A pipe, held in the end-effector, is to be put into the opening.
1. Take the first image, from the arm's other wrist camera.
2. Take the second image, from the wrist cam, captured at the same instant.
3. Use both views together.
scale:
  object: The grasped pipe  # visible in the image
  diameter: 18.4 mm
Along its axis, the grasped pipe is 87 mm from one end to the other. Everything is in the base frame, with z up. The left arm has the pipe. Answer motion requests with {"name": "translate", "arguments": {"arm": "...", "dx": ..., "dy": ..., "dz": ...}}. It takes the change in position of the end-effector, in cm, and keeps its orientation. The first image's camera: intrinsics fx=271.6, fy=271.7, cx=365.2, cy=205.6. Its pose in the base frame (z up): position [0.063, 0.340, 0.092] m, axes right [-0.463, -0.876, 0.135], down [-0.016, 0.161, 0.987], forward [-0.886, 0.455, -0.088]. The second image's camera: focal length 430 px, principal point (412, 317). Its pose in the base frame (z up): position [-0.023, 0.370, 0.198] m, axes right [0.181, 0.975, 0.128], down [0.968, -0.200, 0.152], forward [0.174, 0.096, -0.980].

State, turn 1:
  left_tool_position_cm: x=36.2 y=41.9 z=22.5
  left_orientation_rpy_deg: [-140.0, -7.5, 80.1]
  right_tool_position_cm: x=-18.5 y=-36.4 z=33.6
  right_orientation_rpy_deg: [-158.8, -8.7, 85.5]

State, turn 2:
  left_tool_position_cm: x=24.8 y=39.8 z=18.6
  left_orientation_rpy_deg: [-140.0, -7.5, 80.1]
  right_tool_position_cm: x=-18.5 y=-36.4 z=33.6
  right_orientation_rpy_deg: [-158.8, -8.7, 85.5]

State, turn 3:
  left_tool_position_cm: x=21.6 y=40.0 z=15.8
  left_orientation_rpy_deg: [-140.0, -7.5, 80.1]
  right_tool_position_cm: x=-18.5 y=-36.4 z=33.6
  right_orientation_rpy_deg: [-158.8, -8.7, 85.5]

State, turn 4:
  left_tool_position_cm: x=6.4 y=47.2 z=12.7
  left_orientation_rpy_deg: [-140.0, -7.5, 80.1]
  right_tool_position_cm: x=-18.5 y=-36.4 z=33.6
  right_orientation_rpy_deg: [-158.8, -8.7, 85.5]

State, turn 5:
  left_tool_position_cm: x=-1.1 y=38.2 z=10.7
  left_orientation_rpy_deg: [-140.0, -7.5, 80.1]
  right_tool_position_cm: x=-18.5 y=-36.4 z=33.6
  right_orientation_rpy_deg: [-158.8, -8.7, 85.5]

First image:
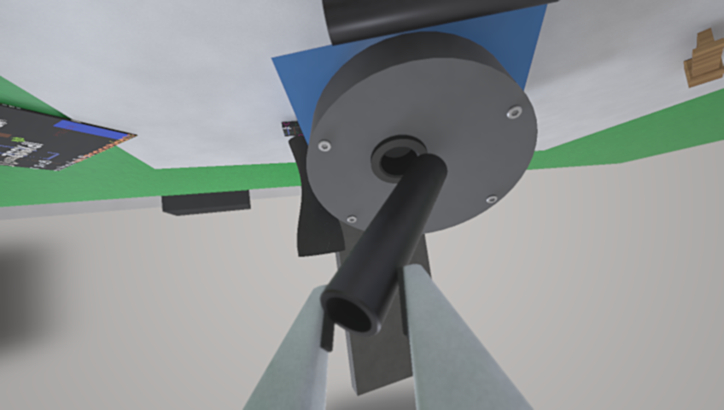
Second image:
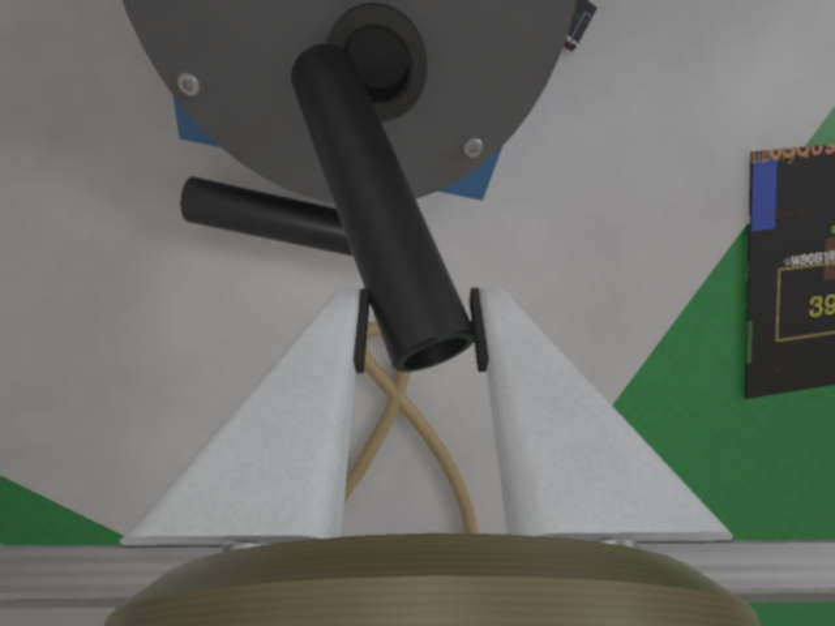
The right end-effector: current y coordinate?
-36.4

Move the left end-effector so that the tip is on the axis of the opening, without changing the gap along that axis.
{"name": "translate", "arguments": {"arm": "left", "dx": 0.3, "dy": 1.3, "dz": 0.1}}

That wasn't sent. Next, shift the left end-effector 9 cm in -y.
{"name": "translate", "arguments": {"arm": "left", "dx": 0.0, "dy": -9.0, "dz": 0.0}}
